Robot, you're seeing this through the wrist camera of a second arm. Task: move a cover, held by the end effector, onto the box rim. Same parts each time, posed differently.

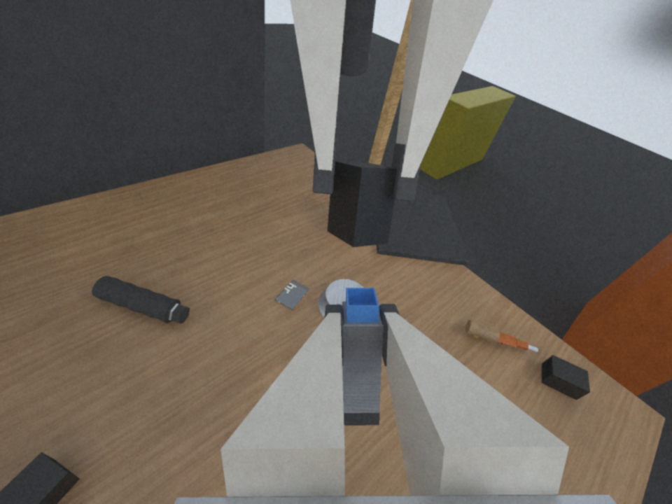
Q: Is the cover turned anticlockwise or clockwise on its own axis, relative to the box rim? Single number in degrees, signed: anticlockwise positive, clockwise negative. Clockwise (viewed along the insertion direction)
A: 30
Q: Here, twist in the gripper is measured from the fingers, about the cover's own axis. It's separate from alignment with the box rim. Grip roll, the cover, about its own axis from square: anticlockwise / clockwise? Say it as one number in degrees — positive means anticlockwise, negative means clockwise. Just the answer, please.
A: 30
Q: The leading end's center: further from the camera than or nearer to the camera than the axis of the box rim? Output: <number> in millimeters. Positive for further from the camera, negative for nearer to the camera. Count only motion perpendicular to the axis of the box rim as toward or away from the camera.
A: 8.1
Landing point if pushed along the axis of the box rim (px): [355, 288]
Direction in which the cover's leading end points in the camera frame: [-0.09, 0.94, 0.34]

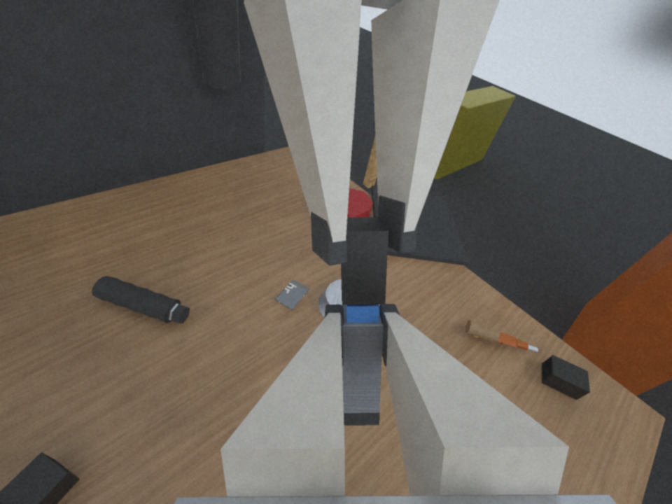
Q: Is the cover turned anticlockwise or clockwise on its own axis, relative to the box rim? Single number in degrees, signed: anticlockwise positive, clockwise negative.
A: 0
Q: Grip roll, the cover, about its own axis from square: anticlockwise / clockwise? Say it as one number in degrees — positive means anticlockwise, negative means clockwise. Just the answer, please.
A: -24
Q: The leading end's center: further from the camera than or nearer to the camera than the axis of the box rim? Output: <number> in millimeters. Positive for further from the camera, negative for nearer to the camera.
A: -0.2
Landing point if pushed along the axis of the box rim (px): [361, 296]
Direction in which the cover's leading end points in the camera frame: [0.01, 0.94, 0.34]

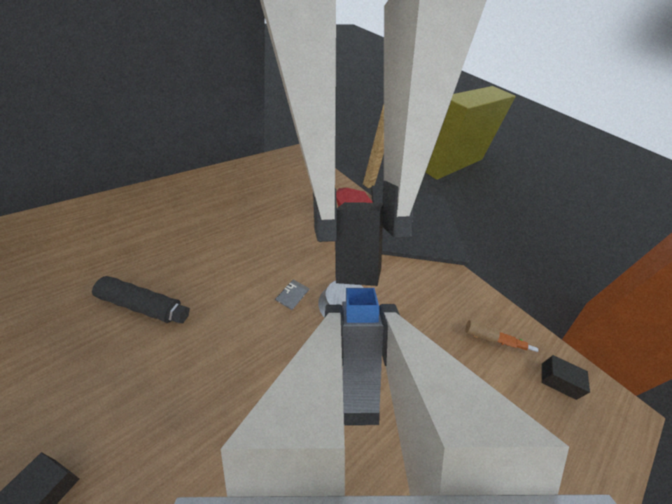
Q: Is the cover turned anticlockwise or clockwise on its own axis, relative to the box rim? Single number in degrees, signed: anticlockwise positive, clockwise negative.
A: -11
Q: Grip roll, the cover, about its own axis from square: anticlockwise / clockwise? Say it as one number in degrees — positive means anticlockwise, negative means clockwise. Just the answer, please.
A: -19
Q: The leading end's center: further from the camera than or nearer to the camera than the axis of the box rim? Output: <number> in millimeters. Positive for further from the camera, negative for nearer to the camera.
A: 4.8
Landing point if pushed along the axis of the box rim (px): [359, 291]
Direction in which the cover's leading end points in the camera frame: [0.01, 0.96, 0.29]

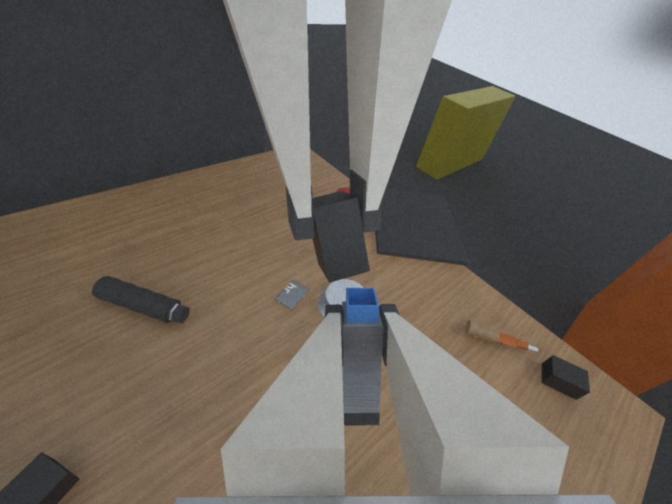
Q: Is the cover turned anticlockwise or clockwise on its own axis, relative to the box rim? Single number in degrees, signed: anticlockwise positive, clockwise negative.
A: 15
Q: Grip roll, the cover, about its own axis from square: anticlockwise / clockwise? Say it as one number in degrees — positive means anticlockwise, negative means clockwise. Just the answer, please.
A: 0
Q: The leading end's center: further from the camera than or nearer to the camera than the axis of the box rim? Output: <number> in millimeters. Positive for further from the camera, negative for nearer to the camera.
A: 3.3
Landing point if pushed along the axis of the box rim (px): [342, 293]
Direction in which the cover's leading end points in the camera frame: [0.19, 0.92, 0.34]
